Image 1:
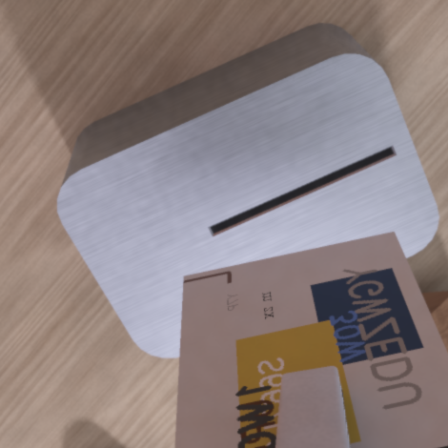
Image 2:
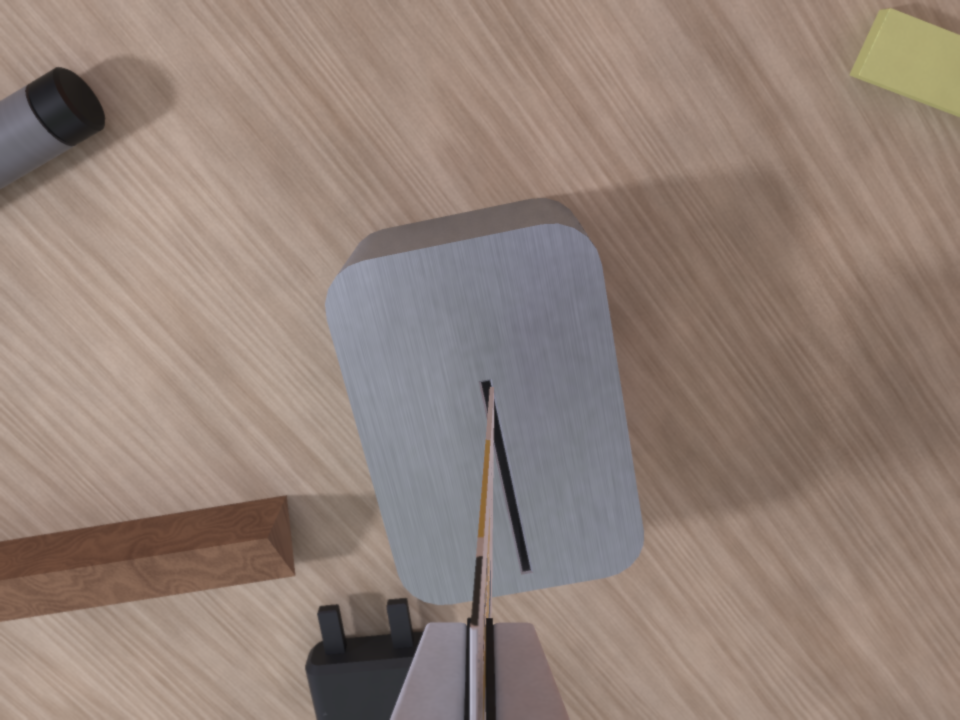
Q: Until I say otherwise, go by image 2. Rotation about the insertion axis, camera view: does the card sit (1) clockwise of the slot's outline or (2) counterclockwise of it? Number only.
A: 1

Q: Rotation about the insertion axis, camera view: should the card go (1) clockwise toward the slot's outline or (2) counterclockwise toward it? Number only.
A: 2

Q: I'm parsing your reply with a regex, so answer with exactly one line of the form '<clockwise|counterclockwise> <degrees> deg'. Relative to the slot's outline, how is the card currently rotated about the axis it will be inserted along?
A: clockwise 12 deg

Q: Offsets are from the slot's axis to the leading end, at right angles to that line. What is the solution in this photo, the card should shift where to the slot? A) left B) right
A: B

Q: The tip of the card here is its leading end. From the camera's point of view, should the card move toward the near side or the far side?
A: Toward the far side.

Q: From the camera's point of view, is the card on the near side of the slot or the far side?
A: The near side.

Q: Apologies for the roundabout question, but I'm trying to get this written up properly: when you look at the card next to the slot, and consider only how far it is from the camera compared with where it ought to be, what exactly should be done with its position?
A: Move it farther from the camera

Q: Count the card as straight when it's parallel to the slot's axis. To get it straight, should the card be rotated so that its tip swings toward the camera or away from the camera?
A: Toward the camera

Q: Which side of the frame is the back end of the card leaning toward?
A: Left

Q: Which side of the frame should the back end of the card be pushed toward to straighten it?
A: Right

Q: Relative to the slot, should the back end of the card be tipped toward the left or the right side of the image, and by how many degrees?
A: Toward the right side, 2 degrees
